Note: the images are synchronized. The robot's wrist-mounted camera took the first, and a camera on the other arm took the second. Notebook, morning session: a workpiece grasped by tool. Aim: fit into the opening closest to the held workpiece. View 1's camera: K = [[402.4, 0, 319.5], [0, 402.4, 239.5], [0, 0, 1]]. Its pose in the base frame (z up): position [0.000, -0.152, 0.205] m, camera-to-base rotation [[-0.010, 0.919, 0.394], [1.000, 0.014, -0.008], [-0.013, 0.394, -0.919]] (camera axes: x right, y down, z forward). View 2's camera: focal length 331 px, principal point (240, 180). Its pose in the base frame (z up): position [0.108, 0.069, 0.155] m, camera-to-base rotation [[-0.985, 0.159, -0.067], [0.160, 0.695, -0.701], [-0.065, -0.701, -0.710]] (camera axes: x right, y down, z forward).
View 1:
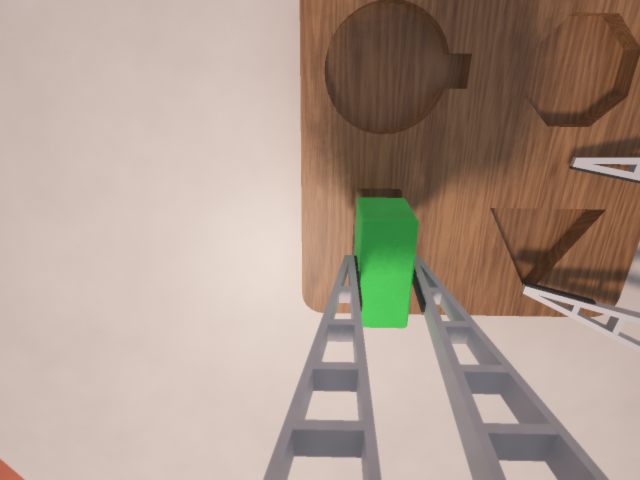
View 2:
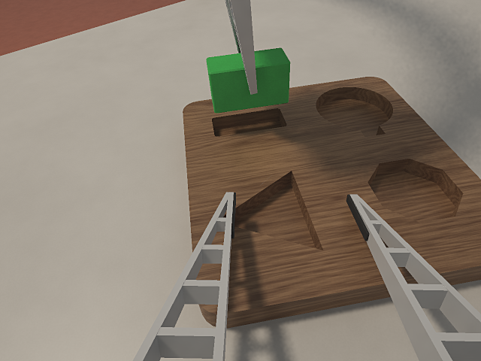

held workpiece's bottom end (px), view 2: (249, 100)
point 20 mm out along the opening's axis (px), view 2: (247, 97)
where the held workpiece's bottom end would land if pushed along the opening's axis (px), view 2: (250, 120)
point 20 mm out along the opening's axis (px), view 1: (380, 253)
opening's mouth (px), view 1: (375, 237)
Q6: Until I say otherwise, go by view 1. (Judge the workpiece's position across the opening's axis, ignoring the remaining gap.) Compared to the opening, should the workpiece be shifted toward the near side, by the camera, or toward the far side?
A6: Toward the far side, 1.7 mm.
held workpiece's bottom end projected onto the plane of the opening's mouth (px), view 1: (373, 234)
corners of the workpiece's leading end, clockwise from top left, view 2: (212, 97), (280, 87), (287, 103), (215, 113)
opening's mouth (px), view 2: (248, 121)
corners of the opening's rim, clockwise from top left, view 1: (354, 188), (402, 188), (393, 281), (350, 280)
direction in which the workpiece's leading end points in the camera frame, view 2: [0.06, 0.70, 0.71]
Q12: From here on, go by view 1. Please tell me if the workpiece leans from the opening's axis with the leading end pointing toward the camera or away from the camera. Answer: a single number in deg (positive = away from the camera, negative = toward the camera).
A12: 0.0
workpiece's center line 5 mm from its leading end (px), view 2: (248, 93)
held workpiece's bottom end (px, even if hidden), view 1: (377, 248)
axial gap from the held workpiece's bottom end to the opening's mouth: 17.1 mm
